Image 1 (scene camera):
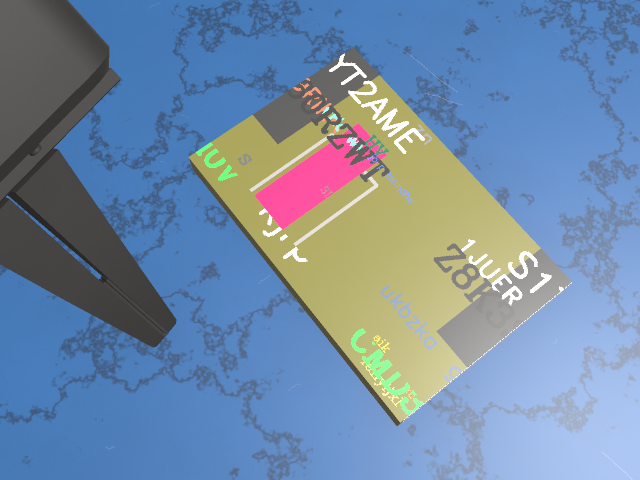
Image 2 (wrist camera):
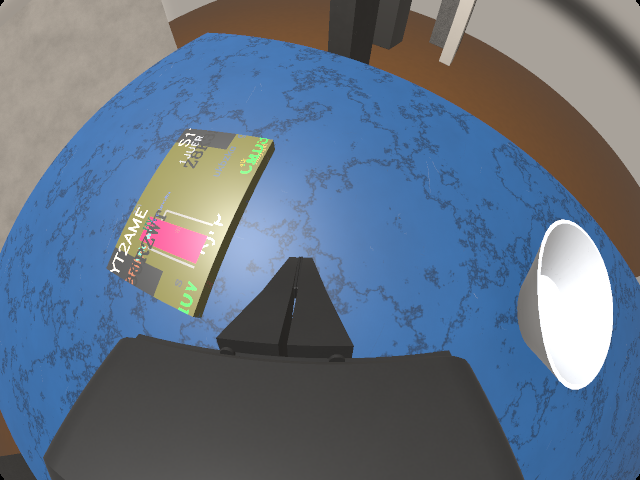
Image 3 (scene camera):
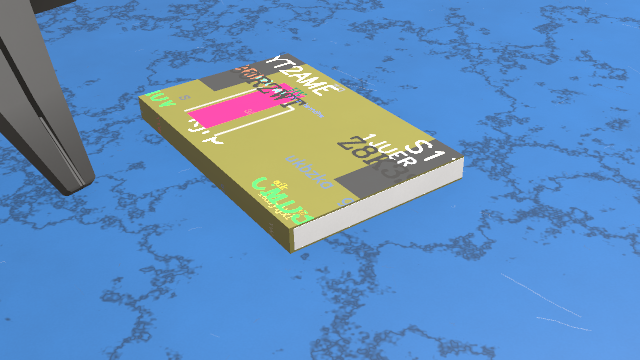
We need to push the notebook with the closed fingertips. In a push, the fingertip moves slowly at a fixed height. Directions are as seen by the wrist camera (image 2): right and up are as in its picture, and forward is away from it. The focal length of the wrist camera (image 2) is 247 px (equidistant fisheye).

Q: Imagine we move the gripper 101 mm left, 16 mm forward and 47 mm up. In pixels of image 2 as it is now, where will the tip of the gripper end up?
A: [180, 199]

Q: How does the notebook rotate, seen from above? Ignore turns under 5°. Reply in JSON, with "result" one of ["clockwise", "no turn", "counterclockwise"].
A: {"result": "no turn"}

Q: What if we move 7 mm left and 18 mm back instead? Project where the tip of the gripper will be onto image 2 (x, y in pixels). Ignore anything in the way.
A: [286, 263]

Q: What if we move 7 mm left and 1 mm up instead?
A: [289, 259]

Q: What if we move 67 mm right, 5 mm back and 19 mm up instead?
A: [402, 232]

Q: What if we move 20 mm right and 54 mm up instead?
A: [331, 180]
